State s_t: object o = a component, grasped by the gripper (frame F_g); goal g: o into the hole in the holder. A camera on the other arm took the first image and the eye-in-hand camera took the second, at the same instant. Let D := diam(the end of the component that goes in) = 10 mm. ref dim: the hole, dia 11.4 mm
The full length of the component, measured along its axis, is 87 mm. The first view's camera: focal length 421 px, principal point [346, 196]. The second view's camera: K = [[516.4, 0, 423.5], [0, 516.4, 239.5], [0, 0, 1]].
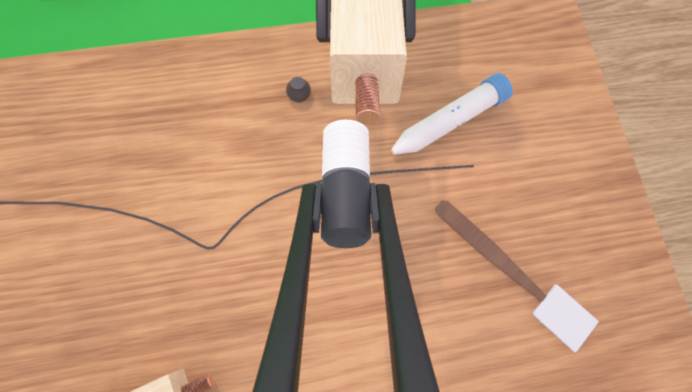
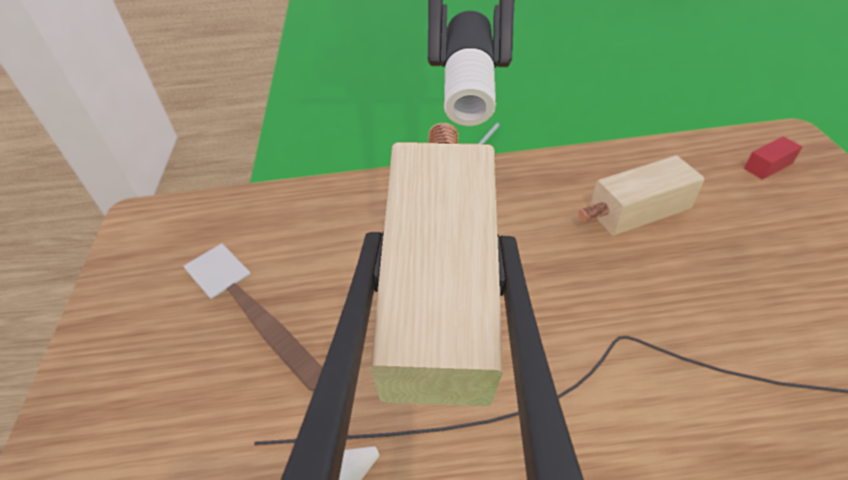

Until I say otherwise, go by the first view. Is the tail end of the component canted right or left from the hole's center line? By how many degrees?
0°
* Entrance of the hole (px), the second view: [469, 107]
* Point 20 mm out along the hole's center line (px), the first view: [345, 91]
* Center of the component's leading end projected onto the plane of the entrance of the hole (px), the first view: [368, 137]
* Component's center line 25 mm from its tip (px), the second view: [441, 191]
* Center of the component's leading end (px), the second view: [443, 133]
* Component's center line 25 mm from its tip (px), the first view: [366, 69]
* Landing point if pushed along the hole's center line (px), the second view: [444, 114]
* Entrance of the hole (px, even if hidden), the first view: [345, 132]
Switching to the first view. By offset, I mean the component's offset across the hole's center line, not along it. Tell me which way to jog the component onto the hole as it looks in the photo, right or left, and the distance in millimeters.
Left, 9 millimeters
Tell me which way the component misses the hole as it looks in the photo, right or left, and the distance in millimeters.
Right, 9 millimeters
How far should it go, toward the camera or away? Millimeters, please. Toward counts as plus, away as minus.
+3 mm
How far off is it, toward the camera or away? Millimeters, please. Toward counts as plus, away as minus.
-3 mm
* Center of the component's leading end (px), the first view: [367, 118]
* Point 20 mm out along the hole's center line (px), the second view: [470, 151]
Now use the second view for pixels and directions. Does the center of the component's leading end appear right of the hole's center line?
No
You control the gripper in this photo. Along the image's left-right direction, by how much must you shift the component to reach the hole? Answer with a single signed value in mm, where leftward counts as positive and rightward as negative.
-9 mm
